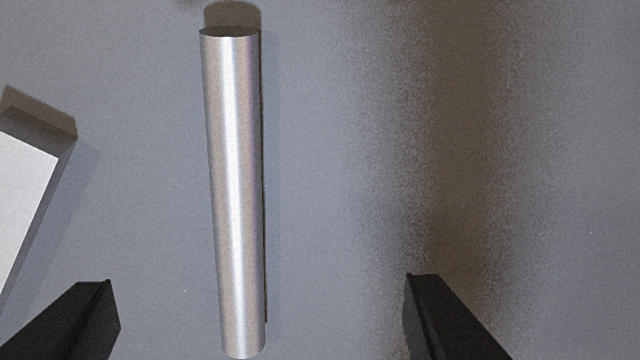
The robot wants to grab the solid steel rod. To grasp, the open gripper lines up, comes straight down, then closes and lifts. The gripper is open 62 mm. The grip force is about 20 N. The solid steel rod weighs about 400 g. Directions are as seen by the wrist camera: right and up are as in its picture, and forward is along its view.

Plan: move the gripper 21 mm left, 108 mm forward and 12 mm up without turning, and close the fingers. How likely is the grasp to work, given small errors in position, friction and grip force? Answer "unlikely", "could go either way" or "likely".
could go either way

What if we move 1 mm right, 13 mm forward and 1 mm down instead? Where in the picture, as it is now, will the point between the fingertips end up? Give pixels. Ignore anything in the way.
[272, 294]

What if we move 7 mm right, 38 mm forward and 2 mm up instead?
[300, 263]

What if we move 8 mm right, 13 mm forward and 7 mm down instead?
[298, 316]

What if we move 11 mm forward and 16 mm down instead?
[266, 359]

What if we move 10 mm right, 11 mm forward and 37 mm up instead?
[309, 135]

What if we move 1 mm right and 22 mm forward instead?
[275, 282]

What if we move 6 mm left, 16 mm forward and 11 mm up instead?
[242, 240]

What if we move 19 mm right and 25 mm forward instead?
[344, 279]
